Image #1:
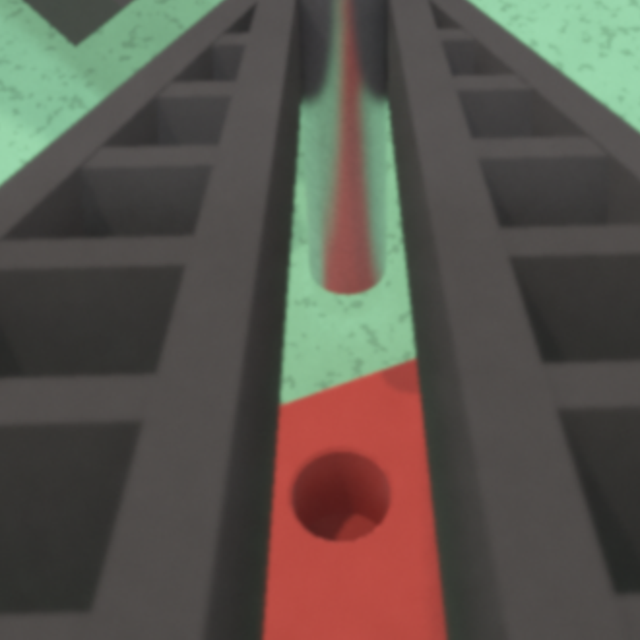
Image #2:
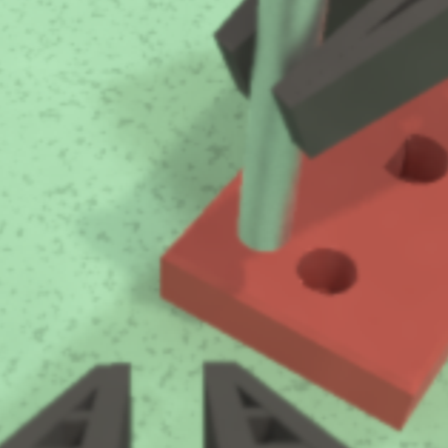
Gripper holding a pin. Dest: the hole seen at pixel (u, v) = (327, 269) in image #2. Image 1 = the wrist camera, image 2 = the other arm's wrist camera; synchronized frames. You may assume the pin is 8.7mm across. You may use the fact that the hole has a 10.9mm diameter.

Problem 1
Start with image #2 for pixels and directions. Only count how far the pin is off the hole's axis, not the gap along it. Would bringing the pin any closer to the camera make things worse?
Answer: Yes
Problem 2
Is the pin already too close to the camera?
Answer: Yes
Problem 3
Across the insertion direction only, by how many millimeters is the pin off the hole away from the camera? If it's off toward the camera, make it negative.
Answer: -10.1 mm
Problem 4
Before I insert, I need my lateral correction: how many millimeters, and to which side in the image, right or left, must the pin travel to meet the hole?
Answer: 11.6 mm, right
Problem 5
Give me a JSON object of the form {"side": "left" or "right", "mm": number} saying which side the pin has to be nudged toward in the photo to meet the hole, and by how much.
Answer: {"side": "right", "mm": 11.6}
